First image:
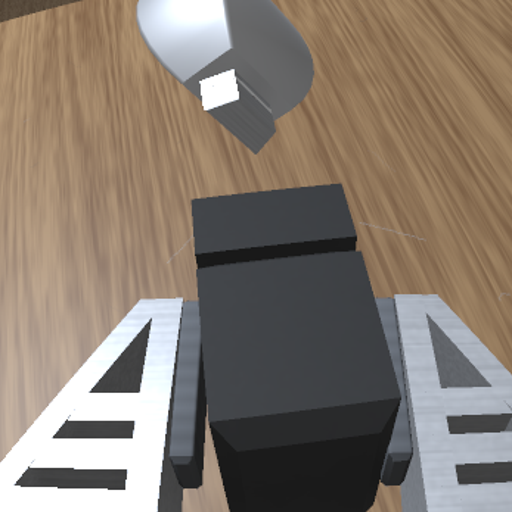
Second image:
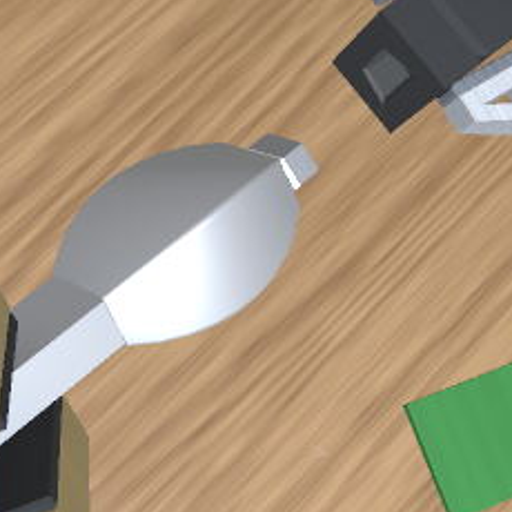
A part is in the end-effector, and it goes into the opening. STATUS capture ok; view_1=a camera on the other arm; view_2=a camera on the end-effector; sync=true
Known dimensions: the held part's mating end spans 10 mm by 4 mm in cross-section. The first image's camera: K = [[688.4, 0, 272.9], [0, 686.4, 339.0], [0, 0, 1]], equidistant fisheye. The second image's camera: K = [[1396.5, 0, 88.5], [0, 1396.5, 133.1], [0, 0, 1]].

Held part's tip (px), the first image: [244, 124]
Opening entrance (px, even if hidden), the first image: [270, 265]
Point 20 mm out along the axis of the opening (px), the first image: [249, 142]
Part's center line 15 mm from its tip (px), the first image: [230, 54]
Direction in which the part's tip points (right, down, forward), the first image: [0.15, 0.83, -0.53]
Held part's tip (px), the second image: [290, 149]
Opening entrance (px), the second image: [385, 74]
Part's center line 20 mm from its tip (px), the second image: [179, 237]
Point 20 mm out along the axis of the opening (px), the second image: [279, 155]
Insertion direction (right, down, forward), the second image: [0.78, -0.55, 0.30]
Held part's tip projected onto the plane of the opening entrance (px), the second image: [395, 69]
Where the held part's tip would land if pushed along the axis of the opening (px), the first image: [264, 245]

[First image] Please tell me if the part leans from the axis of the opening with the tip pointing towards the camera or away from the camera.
Away

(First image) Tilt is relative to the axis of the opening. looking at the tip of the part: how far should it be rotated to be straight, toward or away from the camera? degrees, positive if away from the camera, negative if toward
-3°

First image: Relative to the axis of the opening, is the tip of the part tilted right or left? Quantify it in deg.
1° right

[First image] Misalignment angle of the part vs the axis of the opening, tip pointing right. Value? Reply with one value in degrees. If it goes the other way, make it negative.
1

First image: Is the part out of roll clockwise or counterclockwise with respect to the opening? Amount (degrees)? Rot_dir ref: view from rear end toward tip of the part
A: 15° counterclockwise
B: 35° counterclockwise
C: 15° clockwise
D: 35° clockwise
D

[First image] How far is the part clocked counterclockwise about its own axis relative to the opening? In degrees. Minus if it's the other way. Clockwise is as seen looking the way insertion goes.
-35

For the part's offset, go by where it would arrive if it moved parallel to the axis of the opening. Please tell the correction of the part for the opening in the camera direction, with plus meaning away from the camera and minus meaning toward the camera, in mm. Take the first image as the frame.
+3.1 mm

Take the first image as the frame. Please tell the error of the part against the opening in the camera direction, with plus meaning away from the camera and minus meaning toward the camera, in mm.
-3.1 mm
